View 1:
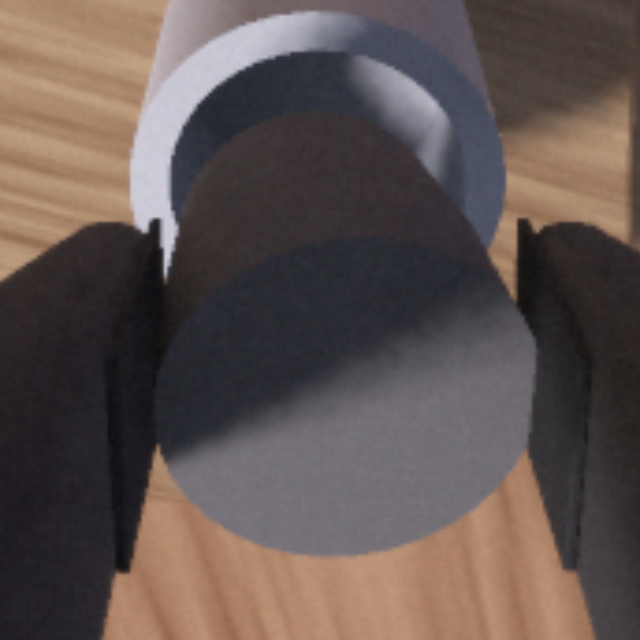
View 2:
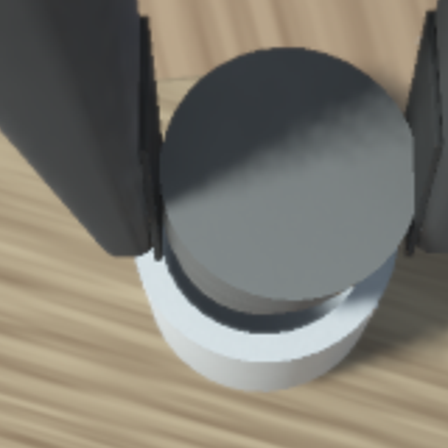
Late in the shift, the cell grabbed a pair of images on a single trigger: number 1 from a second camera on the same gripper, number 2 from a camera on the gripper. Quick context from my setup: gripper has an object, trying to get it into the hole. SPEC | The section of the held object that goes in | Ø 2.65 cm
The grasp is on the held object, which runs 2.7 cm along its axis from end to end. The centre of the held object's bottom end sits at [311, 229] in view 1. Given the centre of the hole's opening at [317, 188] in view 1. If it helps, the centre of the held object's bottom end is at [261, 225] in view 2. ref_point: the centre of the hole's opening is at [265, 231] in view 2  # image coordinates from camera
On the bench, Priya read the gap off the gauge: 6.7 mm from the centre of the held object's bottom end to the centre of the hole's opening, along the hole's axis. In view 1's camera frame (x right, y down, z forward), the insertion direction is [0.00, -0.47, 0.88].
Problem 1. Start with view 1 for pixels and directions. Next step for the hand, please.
Swing the object's tail end 6 deg left, pivoting on its leading end. Move the object 0.6 mm right and 0.7 mm to the near side. Then slide it straight in.
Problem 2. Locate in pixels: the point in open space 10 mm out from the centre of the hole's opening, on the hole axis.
[318, 241]
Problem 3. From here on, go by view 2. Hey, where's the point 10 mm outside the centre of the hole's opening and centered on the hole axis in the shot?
[266, 214]
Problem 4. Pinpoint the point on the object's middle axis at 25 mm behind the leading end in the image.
[287, 176]
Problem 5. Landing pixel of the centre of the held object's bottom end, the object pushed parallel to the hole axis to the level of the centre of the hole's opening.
[260, 236]
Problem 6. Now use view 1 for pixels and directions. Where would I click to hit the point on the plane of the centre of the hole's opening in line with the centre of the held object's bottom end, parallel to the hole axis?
[311, 195]
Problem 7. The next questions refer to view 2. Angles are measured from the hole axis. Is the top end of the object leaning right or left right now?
Right
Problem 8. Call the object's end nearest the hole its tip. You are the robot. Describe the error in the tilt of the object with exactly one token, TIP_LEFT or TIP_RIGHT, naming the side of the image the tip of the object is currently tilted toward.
TIP_LEFT
